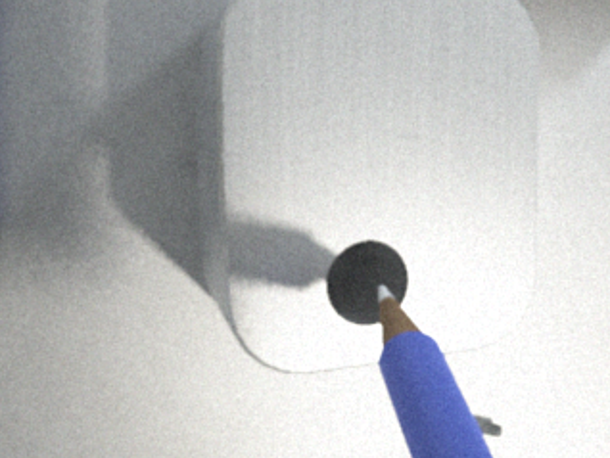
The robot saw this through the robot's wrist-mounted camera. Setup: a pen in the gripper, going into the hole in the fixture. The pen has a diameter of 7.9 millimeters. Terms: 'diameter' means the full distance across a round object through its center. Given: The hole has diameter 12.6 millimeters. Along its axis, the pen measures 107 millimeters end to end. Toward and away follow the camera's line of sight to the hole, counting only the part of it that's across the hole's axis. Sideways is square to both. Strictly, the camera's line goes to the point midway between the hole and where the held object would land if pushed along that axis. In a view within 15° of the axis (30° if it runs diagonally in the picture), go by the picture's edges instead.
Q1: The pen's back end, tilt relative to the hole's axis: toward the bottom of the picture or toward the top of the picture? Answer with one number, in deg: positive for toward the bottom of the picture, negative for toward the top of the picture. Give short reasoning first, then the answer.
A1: Leading end at (381, 288)
30 mm back along its center line: (439, 429)
If it were straight, that would be at (476, 342)
The difference has a component of 96.0 px toward the bottom of the picture
At about 9.54 px/mm, that's 96.0 / 9.54 = 10.1 mm
Its back end leans asin(10.1 / 30) = 20° that way, so its leading end points toward the top of the picture
So: 20
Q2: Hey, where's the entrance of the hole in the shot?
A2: (368, 283)
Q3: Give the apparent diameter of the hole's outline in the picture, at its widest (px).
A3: 88 px
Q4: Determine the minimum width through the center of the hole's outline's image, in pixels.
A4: 81 px
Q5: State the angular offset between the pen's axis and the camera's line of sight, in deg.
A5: 33°
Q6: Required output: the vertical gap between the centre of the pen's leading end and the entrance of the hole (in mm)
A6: 3.9 mm
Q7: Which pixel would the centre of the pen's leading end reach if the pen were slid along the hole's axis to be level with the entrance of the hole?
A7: (372, 282)
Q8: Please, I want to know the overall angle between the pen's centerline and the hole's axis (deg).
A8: 20°
